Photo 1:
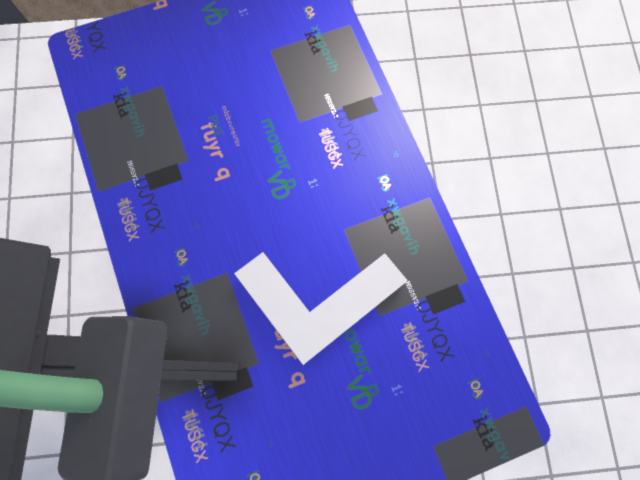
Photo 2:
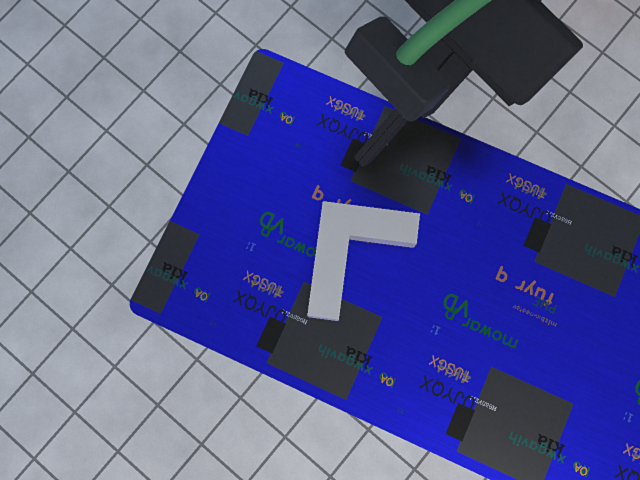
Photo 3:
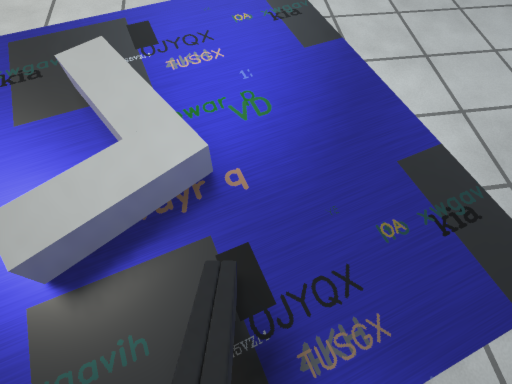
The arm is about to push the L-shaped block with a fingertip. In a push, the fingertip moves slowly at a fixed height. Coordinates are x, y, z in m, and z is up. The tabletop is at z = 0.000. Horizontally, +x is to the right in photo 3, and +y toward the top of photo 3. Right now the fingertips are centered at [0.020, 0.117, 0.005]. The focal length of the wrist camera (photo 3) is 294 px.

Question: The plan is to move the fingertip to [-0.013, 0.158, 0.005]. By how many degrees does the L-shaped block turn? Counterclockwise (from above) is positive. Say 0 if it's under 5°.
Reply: 0

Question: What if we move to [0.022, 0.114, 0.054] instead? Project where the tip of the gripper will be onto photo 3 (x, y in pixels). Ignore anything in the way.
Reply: [211, 235]
